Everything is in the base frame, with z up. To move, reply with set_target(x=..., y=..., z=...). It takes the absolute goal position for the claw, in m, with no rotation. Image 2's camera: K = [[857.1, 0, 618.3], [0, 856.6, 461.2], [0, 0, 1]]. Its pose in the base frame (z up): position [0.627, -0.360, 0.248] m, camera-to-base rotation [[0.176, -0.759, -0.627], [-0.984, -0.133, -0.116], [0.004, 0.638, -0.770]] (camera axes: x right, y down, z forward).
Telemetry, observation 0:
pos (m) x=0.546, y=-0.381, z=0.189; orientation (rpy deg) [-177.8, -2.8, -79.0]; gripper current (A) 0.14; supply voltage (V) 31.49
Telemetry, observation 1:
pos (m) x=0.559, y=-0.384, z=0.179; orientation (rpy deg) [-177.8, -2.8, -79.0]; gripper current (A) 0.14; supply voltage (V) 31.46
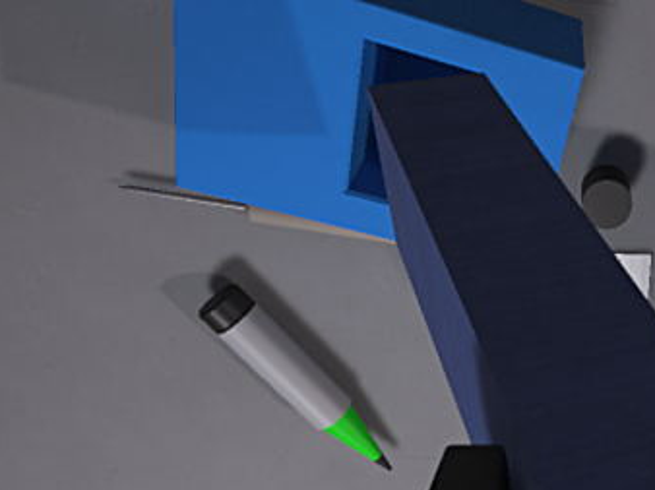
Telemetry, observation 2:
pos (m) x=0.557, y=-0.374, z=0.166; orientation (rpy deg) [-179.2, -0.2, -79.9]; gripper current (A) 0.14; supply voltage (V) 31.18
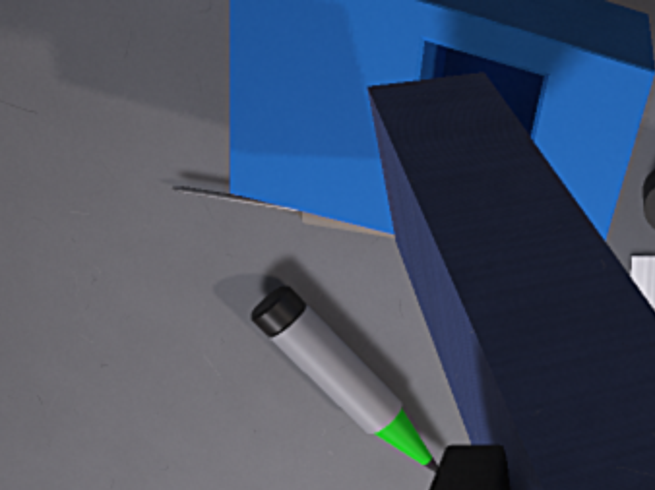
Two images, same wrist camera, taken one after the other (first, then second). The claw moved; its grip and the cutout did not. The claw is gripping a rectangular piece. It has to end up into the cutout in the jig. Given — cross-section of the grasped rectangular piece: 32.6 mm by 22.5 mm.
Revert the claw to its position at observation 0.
set_target(x=0.546, y=-0.381, z=0.189)
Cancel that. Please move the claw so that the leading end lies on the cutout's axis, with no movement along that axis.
set_target(x=0.551, y=-0.377, z=0.166)
